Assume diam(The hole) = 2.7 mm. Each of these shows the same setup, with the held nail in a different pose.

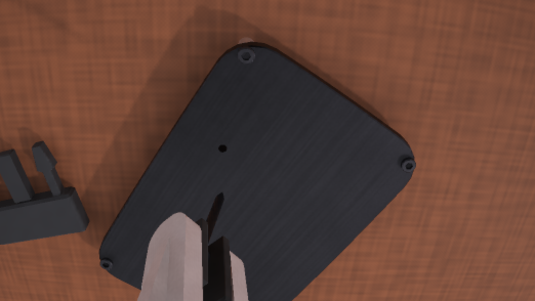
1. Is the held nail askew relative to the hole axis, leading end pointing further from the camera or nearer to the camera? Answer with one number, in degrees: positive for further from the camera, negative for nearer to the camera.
5

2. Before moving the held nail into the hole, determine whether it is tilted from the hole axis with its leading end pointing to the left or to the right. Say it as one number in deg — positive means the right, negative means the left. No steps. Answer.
8

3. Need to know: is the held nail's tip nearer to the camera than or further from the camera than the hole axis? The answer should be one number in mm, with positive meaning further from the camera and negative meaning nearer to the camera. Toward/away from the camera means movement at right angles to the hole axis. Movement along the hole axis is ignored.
-1.1

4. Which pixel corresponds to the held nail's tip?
x=222, y=192

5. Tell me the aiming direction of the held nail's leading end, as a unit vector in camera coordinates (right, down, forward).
[0.17, -0.47, 0.87]

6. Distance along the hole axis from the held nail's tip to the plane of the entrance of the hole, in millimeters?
27.0 mm

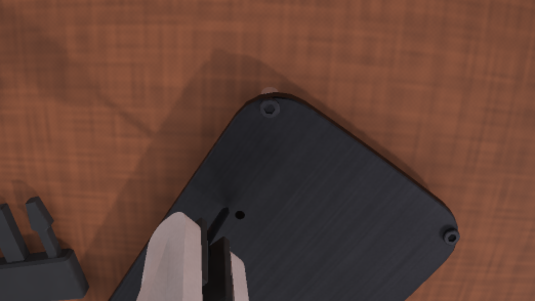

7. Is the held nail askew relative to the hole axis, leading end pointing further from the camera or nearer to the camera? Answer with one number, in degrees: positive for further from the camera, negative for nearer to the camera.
8

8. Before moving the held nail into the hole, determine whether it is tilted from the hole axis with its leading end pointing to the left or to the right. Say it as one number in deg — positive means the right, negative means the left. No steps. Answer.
8

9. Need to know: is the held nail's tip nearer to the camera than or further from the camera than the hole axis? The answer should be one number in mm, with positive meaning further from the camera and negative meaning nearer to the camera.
-1.8

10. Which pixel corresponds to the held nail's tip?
x=227, y=207

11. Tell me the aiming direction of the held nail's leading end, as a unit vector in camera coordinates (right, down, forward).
[0.22, -0.32, 0.92]

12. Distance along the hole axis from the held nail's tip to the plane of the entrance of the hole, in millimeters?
0.2 mm

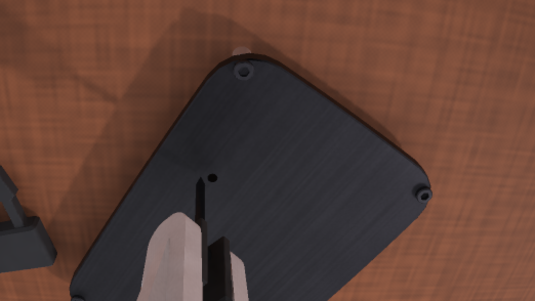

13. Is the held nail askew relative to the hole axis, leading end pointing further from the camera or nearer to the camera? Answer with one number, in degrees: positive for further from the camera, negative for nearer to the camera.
-1

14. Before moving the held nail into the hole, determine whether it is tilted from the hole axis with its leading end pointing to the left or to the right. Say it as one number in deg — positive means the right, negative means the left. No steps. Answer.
-1

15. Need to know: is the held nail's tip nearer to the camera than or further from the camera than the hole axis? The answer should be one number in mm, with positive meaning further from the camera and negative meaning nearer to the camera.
-0.9

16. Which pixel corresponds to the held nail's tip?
x=200, y=177

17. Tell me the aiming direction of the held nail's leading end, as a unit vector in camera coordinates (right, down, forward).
[-0.03, -0.60, 0.80]

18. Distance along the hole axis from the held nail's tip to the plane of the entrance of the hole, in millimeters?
1.3 mm

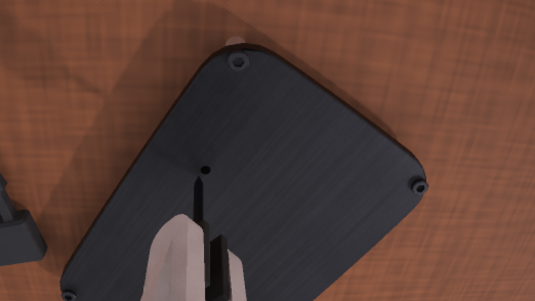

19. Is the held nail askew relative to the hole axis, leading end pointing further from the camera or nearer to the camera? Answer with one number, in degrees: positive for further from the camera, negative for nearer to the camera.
0

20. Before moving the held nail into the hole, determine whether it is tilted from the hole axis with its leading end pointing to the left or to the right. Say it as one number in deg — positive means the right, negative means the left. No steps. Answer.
0

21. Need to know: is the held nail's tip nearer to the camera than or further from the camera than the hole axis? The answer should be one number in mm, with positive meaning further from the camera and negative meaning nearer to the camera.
1.8

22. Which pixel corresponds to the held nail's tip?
x=198, y=176

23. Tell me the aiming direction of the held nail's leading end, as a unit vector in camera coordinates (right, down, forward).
[-0.03, -0.60, 0.80]

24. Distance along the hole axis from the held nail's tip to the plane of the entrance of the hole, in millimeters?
0.4 mm

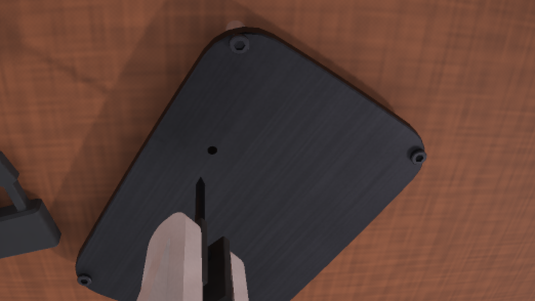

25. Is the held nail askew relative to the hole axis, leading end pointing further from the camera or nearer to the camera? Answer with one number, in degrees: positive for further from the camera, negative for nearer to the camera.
2

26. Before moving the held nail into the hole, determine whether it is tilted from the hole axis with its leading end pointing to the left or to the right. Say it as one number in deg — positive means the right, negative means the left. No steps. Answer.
2

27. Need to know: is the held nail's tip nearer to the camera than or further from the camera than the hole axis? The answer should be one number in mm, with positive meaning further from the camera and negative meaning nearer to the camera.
3.2

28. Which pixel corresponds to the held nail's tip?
x=200, y=177

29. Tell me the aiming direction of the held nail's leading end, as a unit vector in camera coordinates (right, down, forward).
[-0.03, -0.60, 0.80]

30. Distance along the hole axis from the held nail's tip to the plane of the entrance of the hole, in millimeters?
7.6 mm

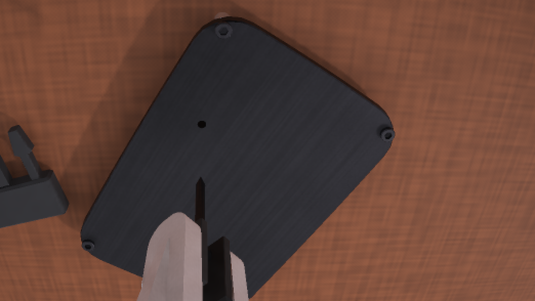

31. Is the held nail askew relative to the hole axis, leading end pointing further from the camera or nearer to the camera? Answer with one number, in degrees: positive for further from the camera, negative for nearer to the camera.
0

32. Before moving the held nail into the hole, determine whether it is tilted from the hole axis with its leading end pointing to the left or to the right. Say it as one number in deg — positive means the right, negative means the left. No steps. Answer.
0

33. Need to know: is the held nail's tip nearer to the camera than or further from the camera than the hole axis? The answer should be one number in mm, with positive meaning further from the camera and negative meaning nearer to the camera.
0.0

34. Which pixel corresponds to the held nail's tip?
x=200, y=177

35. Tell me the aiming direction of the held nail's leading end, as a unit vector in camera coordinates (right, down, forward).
[-0.03, -0.60, 0.80]

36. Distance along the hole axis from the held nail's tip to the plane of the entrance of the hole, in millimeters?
29.4 mm

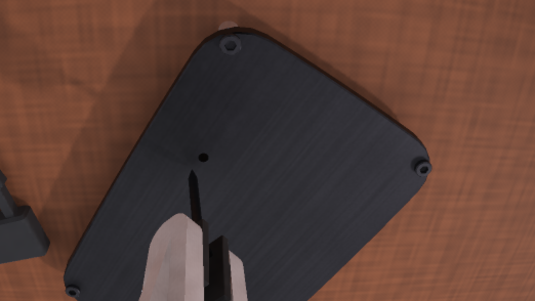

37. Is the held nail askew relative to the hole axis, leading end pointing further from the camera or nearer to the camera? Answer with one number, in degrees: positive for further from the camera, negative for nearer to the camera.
-5

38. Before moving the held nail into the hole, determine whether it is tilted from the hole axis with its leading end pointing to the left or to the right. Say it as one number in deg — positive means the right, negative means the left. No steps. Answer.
-5

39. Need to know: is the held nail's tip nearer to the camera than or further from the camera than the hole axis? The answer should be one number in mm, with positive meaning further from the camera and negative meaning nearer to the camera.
3.2

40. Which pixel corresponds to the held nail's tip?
x=192, y=169

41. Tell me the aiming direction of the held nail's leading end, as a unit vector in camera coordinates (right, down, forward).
[-0.11, -0.67, 0.73]

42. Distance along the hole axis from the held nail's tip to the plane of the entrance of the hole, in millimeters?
1.1 mm

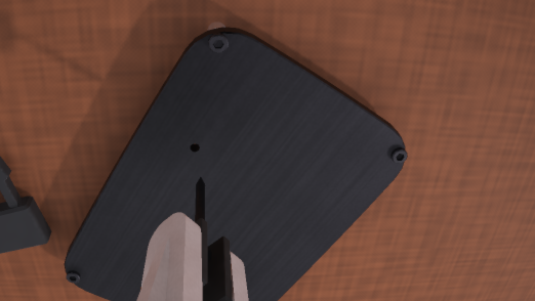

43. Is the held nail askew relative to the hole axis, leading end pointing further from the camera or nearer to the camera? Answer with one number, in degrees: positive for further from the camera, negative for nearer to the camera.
0

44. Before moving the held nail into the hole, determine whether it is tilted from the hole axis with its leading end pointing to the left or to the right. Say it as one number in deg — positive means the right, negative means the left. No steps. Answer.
1

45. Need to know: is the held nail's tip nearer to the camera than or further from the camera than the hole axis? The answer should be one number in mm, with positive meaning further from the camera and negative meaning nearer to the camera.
2.1

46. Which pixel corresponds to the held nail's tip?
x=200, y=177

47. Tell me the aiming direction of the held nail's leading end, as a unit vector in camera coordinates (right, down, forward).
[-0.03, -0.60, 0.80]

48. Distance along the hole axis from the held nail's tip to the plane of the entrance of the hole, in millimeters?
11.8 mm
